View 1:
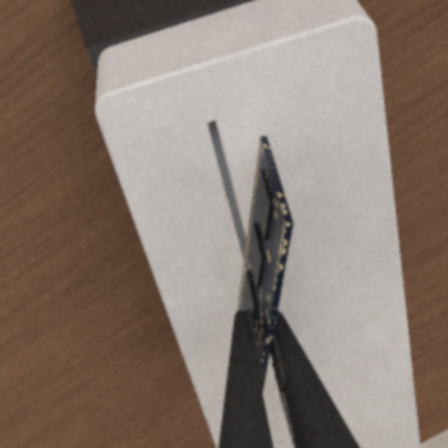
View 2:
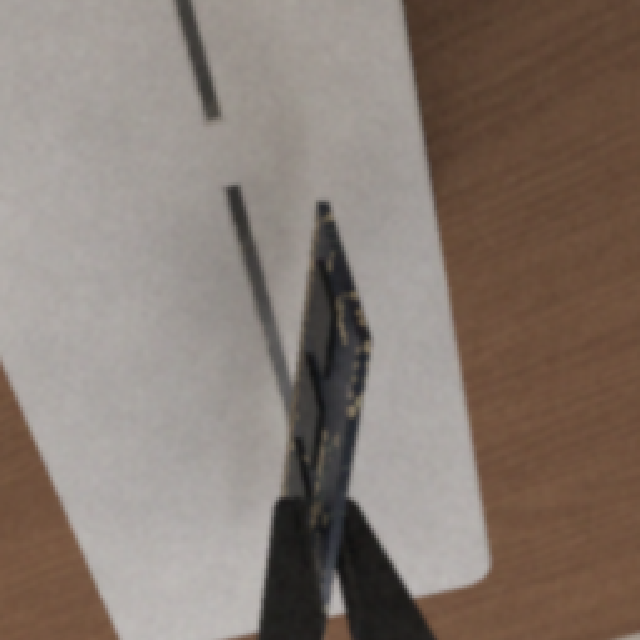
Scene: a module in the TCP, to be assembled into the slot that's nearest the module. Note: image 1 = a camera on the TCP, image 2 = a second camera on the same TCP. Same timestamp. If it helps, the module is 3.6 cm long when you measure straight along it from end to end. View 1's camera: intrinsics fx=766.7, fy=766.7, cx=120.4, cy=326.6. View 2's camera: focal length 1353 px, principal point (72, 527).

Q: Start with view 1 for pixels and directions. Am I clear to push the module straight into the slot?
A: Not yet. Tilt the module's back end 2 deg closer to the camera, pivoting on its leading end. Twist it 18 deg counterclockwise, as seen from its back end. Then push it straight in.
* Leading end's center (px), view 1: (246, 260)
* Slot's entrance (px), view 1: (243, 243)
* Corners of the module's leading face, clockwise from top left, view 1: (259, 141), (266, 141), (236, 355), (230, 355)
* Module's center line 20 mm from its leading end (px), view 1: (256, 311)
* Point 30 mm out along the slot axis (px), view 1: (258, 313)
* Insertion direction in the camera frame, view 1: [0.00, -0.64, 0.77]
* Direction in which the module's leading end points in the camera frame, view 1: [-0.01, -0.67, 0.74]
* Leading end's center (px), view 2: (294, 423)
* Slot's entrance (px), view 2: (286, 392)
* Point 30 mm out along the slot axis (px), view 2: (313, 520)
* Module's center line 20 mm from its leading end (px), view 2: (311, 506)
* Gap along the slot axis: 8.0 mm
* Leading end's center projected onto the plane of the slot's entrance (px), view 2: (287, 392)
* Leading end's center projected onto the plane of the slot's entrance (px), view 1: (242, 243)
